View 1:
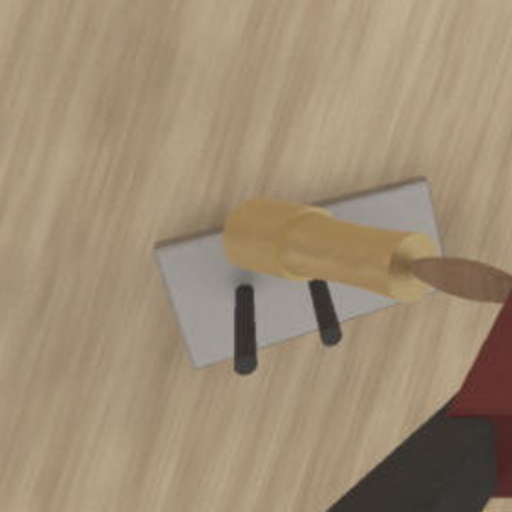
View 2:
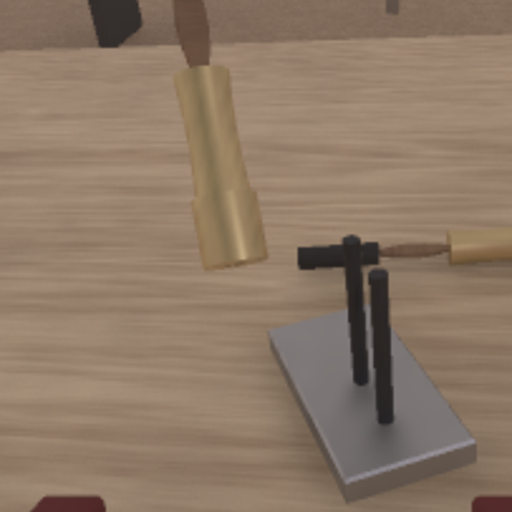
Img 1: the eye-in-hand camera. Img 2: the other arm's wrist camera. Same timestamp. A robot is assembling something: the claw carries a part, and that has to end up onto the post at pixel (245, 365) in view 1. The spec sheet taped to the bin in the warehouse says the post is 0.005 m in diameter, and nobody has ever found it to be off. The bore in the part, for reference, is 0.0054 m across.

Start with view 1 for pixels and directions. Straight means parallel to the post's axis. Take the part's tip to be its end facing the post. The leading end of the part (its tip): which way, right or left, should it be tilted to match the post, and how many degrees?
Right, 35°
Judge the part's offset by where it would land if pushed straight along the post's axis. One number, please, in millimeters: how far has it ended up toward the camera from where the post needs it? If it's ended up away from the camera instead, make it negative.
+35.0 mm
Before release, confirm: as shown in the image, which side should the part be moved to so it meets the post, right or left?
Left
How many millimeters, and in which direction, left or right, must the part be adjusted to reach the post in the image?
3.2 mm, left
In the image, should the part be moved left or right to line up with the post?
Left
